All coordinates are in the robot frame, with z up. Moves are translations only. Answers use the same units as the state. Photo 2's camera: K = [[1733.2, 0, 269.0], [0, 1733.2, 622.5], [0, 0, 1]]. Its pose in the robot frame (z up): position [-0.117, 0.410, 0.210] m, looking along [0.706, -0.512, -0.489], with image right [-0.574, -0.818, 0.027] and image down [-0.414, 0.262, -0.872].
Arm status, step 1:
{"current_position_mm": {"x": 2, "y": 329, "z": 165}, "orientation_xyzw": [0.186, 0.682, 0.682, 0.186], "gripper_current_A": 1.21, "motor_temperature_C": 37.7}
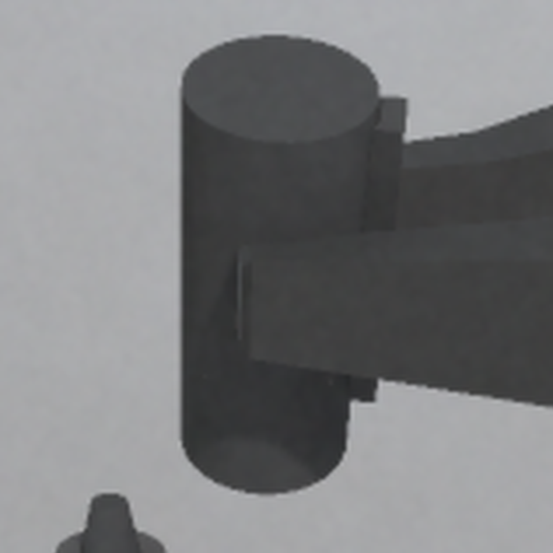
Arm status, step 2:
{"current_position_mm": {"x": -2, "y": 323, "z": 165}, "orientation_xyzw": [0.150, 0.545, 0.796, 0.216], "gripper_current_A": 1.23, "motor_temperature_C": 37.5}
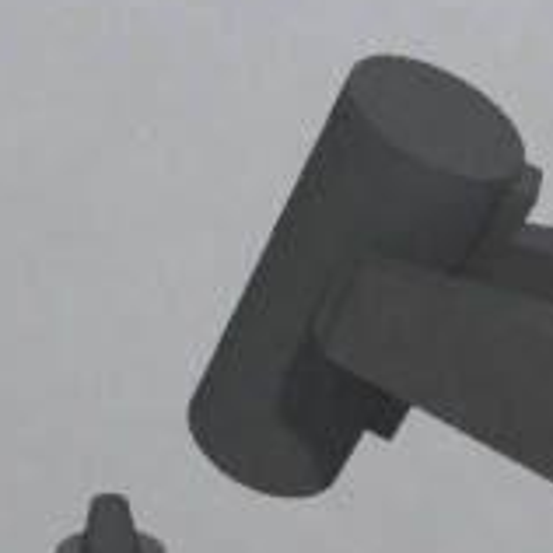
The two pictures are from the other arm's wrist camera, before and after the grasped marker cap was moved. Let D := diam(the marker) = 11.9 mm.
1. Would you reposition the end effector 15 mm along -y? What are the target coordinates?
{"x": -2, "y": 308, "z": 165}
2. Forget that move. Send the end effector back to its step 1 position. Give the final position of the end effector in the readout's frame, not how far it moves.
{"x": 2, "y": 329, "z": 165}
